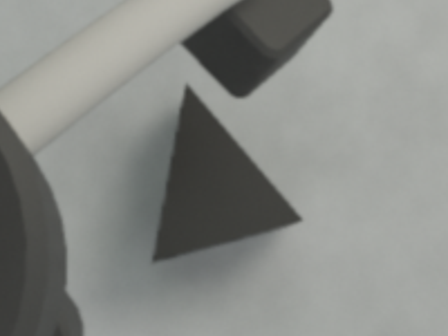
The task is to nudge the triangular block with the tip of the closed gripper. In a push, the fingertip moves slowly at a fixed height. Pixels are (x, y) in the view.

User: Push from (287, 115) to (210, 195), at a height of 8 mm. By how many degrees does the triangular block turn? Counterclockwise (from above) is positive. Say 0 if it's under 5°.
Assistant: 0
